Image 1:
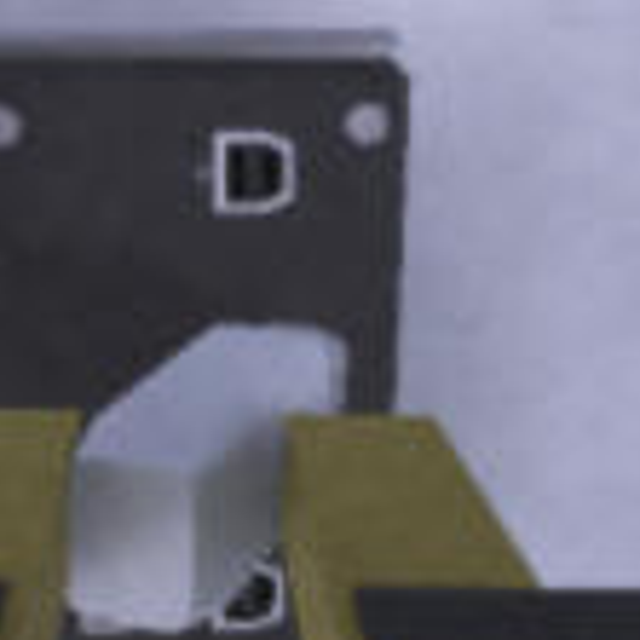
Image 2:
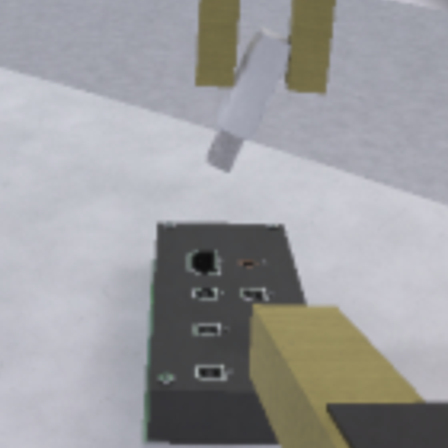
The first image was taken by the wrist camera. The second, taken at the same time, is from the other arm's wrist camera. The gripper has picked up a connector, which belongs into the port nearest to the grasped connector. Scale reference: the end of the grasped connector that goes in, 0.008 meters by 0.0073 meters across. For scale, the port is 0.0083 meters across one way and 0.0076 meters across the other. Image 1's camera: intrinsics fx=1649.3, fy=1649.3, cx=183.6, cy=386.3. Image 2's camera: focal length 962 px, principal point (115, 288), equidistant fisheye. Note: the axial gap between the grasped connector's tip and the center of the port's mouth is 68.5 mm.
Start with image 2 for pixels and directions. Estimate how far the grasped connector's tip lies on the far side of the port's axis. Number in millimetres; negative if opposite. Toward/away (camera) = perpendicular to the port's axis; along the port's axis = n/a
2.8
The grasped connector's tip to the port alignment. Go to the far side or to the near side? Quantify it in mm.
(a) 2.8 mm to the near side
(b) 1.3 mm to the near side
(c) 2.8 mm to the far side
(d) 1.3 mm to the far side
a
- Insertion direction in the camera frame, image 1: [-0.03, -0.34, 0.94]
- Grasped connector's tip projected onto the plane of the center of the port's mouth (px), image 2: (210, 368)
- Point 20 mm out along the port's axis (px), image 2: (212, 316)
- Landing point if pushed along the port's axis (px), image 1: (253, 193)
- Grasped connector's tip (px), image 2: (217, 164)
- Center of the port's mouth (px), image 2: (210, 372)
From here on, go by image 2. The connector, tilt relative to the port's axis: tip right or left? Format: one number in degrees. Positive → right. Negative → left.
-21.8
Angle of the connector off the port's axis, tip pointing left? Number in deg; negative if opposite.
21.8
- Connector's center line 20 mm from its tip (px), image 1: (234, 439)
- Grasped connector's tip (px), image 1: (305, 368)
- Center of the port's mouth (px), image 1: (254, 172)
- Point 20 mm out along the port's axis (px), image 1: (266, 209)
